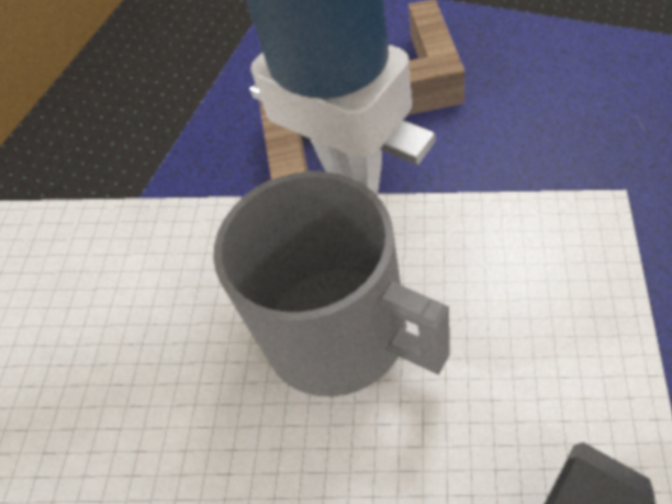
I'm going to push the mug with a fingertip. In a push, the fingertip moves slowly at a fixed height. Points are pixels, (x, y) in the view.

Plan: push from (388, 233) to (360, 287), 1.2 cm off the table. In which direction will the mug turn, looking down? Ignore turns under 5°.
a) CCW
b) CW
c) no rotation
c
